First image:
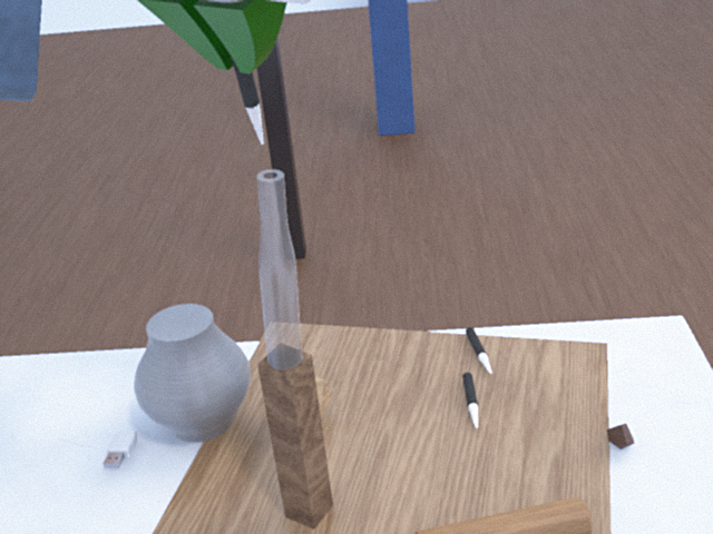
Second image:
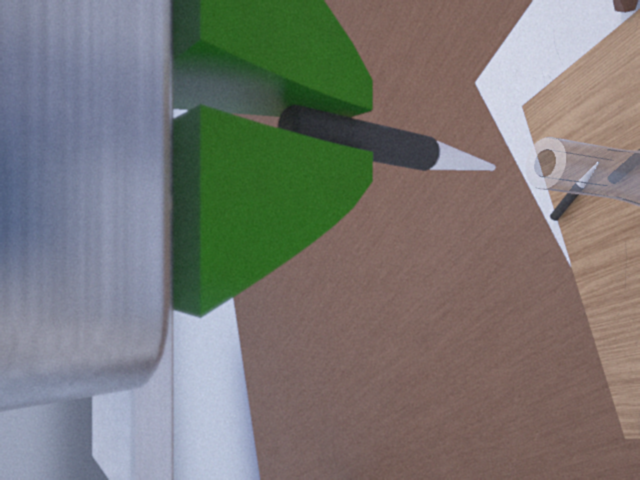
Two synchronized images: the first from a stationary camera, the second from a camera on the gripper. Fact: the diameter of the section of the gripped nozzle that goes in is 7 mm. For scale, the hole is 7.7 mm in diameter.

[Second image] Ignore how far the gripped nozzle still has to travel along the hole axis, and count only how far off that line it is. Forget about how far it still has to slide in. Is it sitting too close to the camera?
Yes
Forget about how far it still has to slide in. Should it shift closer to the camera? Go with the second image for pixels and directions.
No
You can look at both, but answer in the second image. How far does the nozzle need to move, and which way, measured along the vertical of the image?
3.0 mm toward the top
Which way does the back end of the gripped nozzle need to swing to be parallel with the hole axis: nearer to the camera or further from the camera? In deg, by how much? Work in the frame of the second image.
Further, 12.3°
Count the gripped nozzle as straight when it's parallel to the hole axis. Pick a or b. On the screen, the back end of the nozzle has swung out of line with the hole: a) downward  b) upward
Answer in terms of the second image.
b
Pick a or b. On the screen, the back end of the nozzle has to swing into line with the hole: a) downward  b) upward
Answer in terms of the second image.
a
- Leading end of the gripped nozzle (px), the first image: [262, 143]
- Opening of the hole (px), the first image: [270, 175]
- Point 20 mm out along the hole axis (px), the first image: [267, 140]
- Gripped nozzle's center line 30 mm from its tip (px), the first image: [249, 93]
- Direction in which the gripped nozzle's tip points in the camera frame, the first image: [0.14, 0.73, 0.67]
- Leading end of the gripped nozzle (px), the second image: [493, 167]
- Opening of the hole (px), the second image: [544, 163]
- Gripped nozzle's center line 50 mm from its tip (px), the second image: [336, 135]
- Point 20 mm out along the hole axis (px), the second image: [485, 154]
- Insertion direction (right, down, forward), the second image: [0.93, 0.06, 0.37]
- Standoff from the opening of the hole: 0.0176 m
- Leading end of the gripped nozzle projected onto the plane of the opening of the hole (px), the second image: [545, 174]
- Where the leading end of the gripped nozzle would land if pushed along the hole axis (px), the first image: [265, 174]
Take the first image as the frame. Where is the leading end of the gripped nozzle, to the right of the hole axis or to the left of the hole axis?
Left
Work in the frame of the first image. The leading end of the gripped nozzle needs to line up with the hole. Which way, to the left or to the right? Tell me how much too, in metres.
Right, 0.0026 m
